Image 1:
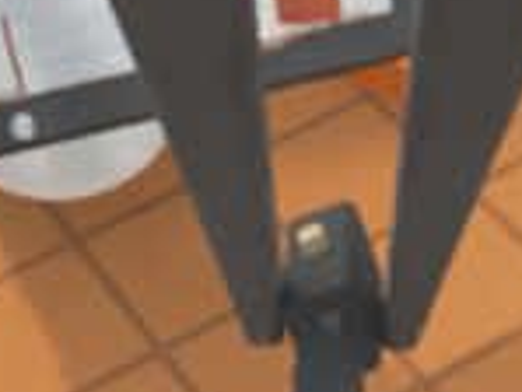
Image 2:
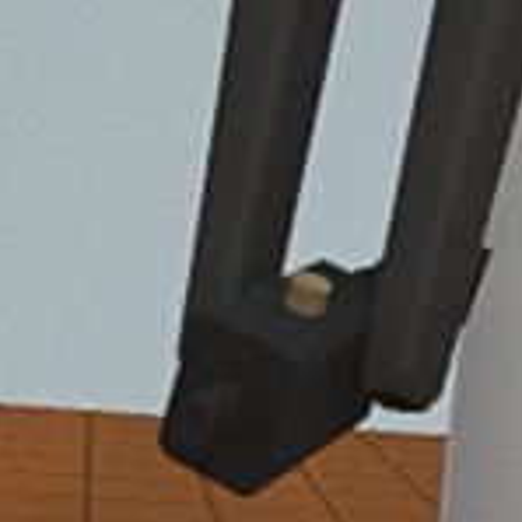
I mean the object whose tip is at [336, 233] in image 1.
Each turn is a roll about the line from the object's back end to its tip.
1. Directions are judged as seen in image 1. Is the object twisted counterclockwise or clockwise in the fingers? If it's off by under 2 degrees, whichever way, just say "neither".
Counterclockwise
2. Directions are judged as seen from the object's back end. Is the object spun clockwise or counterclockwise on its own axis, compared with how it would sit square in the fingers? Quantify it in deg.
23 degrees counterclockwise
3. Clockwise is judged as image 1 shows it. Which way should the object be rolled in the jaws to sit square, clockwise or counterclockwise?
Clockwise
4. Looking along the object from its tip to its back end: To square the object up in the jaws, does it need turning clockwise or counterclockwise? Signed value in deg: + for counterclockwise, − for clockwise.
+23
